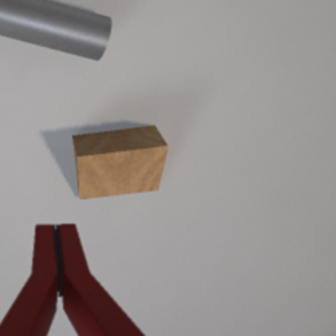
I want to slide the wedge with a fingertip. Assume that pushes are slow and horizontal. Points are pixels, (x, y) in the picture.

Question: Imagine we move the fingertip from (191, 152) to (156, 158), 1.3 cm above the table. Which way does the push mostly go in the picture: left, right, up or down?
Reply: left

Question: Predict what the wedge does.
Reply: It slides along with almost no turn.
